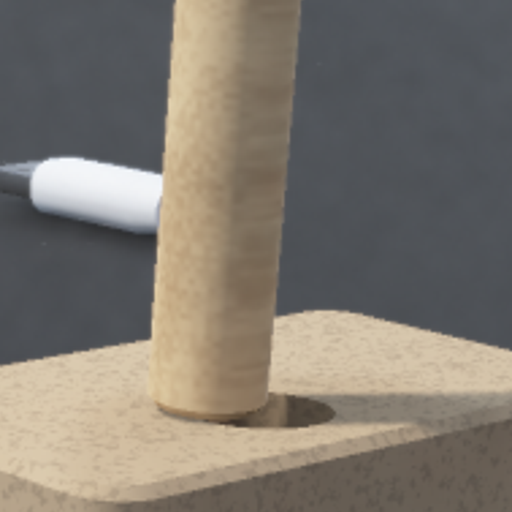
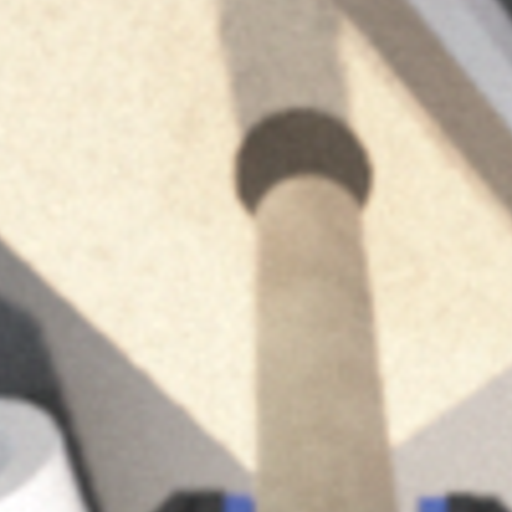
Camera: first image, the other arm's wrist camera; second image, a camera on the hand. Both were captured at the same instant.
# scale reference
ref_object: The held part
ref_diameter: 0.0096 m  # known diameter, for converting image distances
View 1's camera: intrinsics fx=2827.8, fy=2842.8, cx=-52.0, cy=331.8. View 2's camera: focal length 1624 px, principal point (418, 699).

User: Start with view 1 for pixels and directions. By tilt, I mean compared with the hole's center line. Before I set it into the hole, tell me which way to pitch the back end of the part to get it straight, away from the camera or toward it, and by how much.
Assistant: Away from the camera by 2°
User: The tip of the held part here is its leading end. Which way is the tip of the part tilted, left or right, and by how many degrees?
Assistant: Left, 2 degrees
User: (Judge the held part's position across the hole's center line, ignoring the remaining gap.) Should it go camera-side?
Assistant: No.
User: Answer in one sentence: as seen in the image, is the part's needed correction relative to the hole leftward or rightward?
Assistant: Its needed correction is rightward.
